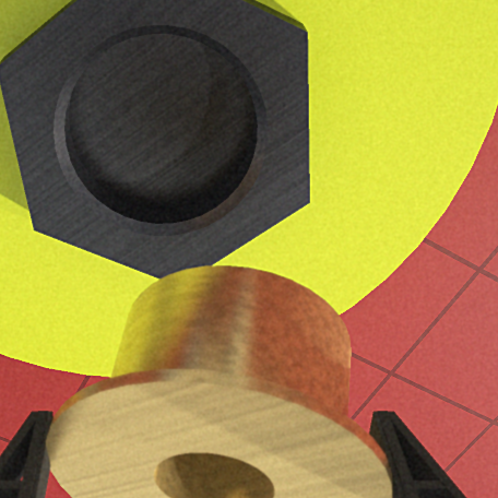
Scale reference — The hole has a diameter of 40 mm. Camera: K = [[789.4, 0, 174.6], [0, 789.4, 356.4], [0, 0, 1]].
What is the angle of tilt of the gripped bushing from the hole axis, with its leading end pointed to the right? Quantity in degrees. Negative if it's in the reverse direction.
11
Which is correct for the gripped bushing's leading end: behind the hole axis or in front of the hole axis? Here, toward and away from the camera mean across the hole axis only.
behind
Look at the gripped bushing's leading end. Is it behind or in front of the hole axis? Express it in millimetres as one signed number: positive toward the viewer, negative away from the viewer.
-18.8
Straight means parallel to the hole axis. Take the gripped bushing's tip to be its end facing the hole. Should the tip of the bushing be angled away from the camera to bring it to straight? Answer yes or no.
yes
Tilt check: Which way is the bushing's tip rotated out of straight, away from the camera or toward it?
The tip is rotated 17° toward the camera.
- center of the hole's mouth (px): (160, 138)
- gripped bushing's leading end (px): (236, 345)
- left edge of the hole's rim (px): (64, 144)
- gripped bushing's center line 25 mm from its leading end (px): (215, 475)
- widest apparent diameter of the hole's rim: 194 px
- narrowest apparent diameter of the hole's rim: 190 px
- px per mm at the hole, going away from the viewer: 4.8
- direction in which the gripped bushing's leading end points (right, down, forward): [0.17, -0.78, 0.60]
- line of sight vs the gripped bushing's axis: 51°
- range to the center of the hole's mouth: 16.8 cm
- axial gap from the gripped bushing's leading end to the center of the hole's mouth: 49.3 mm
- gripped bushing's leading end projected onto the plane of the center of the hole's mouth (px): (221, 219)
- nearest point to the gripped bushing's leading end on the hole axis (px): (156, 247)
